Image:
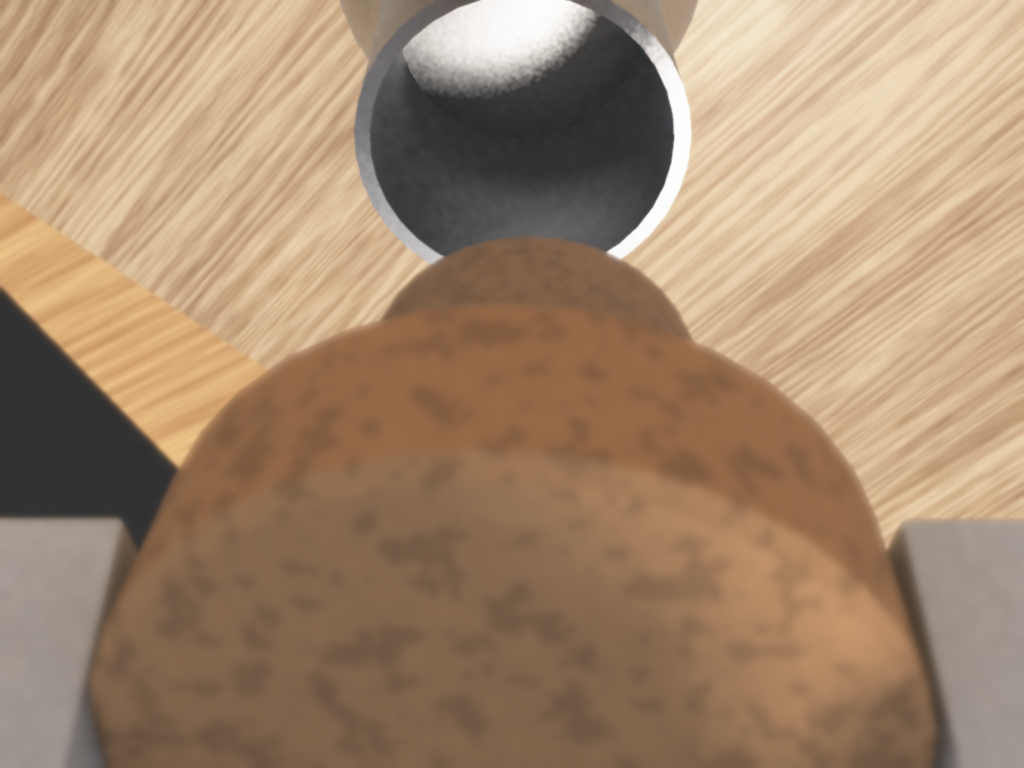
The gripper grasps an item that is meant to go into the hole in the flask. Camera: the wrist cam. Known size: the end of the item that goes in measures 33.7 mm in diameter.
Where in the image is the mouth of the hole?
(522, 147)
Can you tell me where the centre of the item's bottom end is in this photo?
(532, 381)
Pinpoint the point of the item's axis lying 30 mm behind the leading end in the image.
(514, 653)
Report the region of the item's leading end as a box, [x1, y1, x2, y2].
[372, 236, 696, 503]
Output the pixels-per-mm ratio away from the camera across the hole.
8.1
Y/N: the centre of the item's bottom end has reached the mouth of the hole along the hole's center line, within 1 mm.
No
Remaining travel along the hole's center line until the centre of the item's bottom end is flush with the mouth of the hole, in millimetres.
42 mm
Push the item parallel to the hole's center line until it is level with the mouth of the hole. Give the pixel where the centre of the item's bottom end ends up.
(527, 157)
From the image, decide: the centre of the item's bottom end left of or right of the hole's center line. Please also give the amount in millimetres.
Right, 1 mm
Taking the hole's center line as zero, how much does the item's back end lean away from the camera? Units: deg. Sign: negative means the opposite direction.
-2
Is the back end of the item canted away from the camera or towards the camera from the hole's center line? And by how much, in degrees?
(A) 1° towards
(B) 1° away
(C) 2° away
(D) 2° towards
D
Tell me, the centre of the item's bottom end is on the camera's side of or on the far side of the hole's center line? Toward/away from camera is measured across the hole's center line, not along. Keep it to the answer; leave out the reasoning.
Far side
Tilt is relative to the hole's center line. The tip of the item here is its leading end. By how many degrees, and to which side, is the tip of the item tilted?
3° to the right
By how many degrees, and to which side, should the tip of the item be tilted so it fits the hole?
3° to the left
